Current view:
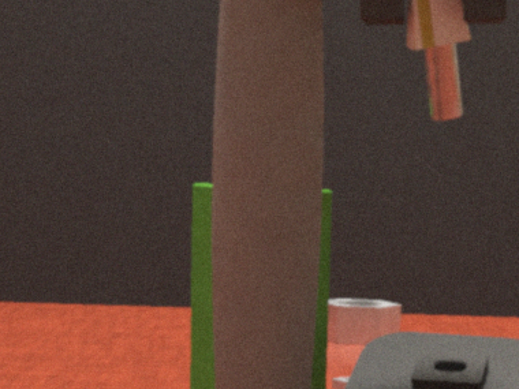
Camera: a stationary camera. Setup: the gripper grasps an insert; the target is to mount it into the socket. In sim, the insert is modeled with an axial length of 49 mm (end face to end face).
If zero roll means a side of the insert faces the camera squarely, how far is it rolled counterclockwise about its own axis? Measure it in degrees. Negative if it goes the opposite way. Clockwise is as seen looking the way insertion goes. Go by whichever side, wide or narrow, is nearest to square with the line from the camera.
21
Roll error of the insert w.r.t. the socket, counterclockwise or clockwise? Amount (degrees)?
33° counterclockwise
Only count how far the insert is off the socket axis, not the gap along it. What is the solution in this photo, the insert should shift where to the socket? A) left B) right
A
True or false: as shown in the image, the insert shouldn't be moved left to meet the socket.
False
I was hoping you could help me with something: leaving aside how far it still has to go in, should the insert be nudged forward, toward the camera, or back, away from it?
forward
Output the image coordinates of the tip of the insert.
(446, 116)
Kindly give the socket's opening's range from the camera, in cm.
36.7 cm
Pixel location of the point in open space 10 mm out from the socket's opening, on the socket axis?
(448, 334)
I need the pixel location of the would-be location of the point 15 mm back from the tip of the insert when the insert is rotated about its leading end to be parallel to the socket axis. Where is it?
(444, 57)
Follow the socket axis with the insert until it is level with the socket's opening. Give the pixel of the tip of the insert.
(456, 357)
